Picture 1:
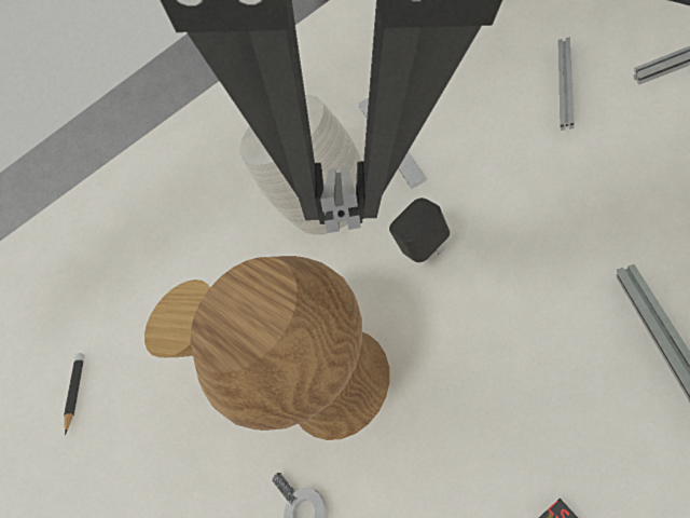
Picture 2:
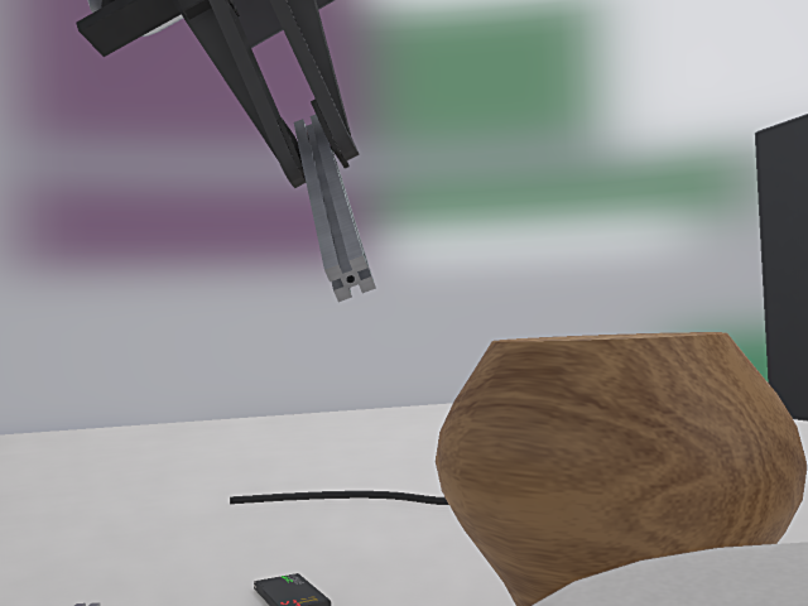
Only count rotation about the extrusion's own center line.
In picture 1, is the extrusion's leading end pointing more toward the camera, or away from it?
away
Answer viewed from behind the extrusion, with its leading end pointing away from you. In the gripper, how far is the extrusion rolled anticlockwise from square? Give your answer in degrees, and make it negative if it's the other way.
8
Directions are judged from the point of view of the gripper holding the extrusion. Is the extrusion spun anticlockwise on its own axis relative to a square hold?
yes
